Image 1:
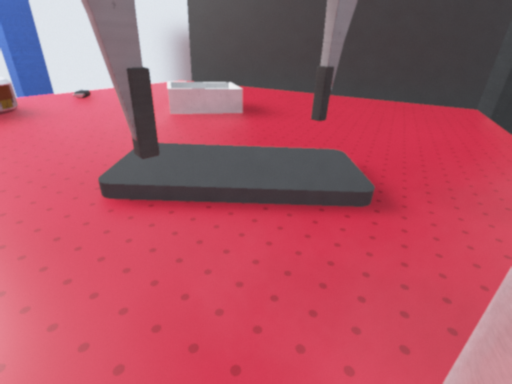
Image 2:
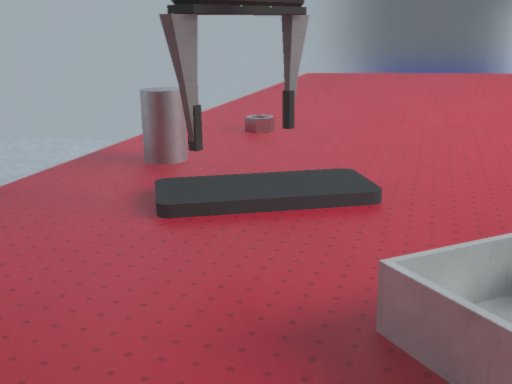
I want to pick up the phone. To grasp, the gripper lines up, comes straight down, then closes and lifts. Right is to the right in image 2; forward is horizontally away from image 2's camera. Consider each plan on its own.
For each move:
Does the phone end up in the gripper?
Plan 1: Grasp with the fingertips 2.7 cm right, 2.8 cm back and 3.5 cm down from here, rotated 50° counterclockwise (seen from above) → Yes.
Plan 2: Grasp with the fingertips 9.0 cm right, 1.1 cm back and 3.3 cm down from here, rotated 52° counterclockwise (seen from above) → No.
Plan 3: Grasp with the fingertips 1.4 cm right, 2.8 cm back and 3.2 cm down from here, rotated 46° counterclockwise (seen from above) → Yes.
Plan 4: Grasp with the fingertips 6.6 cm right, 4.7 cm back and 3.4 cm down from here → No.
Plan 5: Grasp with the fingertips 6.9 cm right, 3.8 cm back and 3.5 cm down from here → No.
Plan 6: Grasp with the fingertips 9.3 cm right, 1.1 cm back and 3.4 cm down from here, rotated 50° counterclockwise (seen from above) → No.
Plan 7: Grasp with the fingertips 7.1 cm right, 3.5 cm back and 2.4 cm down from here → No.
